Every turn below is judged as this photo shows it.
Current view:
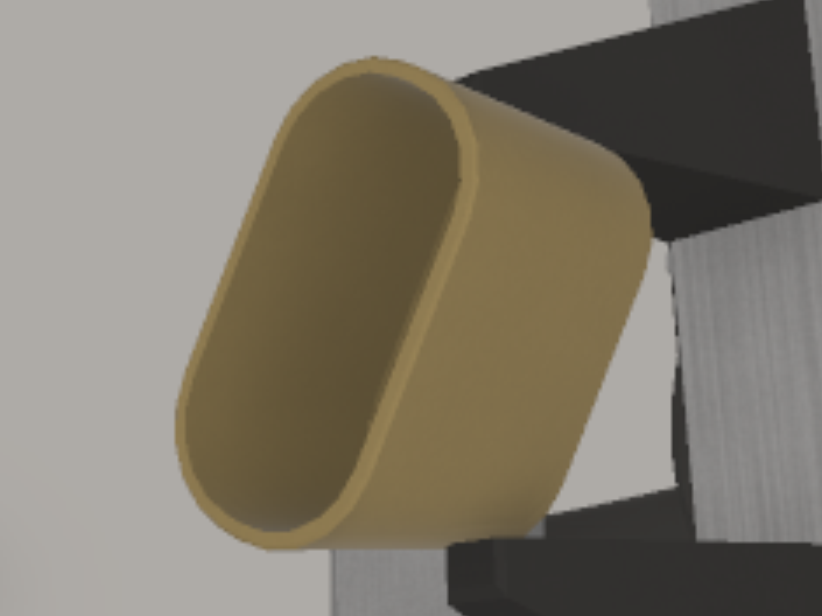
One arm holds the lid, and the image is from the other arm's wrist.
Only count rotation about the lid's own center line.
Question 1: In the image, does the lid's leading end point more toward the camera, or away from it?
Toward
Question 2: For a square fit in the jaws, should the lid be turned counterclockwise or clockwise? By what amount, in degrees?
30° counterclockwise
